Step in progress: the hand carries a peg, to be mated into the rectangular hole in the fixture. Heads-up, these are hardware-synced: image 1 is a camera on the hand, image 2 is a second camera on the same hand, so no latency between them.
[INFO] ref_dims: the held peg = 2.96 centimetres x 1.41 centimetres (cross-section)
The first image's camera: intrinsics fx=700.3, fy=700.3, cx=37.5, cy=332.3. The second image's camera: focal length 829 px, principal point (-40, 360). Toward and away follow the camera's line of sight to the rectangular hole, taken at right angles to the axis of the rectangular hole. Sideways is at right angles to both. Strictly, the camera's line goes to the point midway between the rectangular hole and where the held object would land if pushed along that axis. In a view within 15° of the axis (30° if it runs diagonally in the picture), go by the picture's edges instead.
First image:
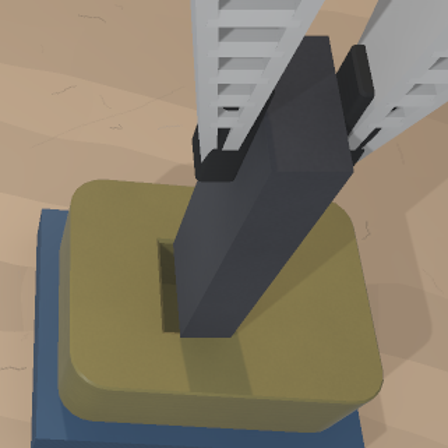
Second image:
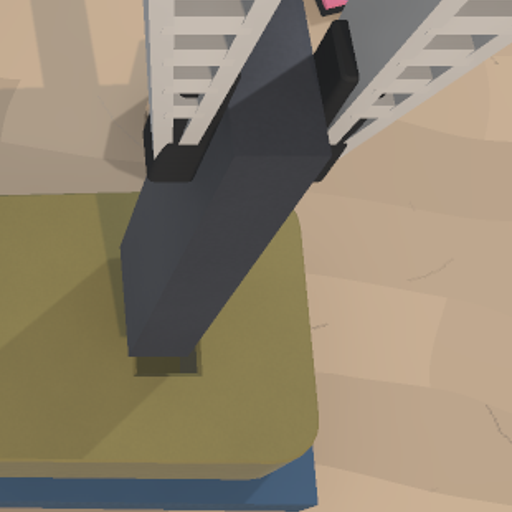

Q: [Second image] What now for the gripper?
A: Tilt the peg's back end 3.3 deg left and 6.5 deg toward the camera, pivoting on its tip. Move the peg 4 mm right and 1 mm toward the camera. Then push it straight in.
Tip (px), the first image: (201, 289)
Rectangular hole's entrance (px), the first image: (187, 285)
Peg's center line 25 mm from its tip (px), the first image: (222, 249)
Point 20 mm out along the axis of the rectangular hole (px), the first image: (208, 249)
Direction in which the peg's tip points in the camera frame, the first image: [0.00, 0.35, 0.94]
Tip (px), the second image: (152, 300)
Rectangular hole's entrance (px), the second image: (164, 314)
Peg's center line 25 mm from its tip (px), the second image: (178, 251)
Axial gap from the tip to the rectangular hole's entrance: 3 mm
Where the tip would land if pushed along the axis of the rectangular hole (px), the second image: (151, 304)
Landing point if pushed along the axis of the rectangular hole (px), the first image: (198, 294)

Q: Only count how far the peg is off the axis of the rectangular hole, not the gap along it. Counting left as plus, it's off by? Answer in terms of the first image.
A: -4 mm

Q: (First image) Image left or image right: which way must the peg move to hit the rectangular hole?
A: Image left
